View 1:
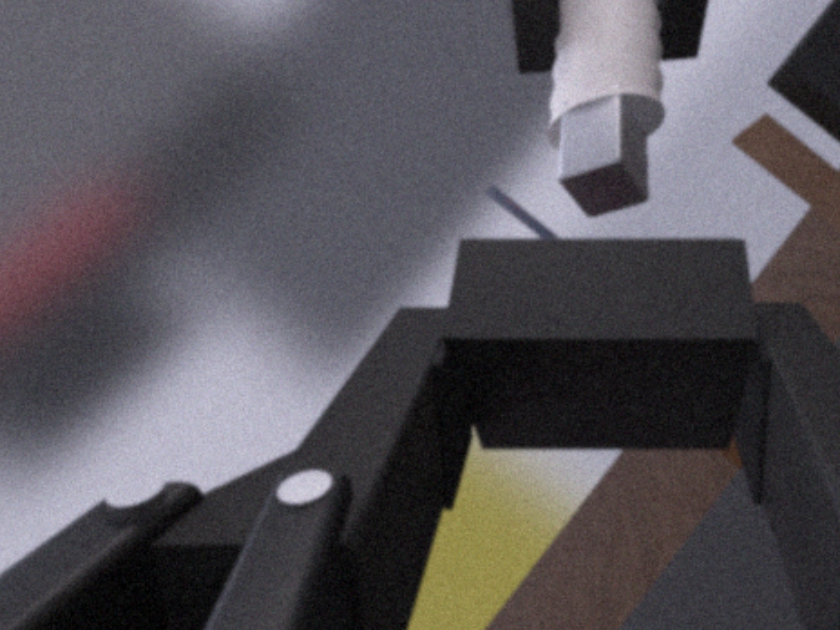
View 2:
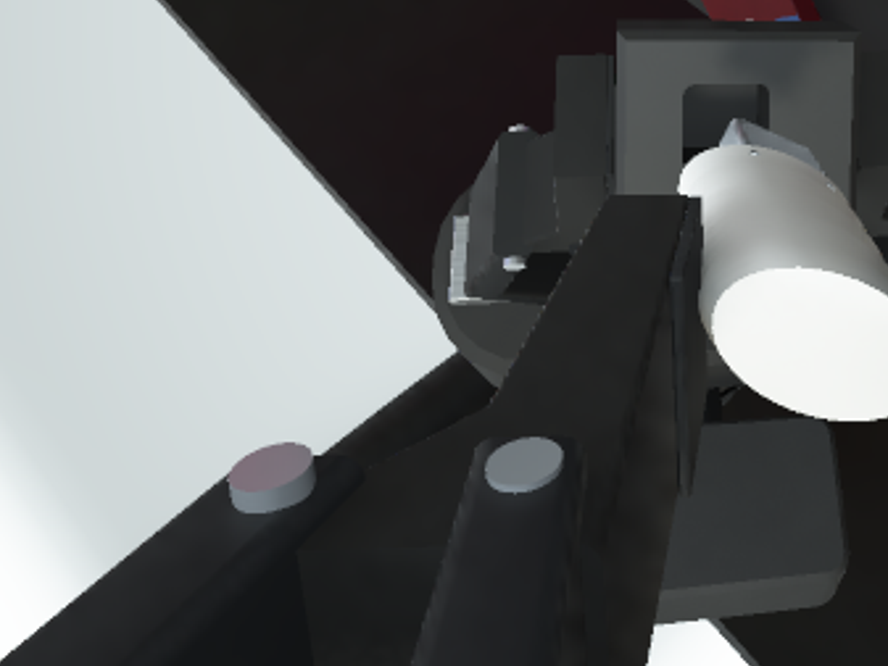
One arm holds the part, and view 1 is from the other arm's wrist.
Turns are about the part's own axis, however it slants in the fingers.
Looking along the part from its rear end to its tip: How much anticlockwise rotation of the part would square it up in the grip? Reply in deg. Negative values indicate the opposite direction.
27
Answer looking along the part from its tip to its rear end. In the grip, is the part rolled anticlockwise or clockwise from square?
anticlockwise
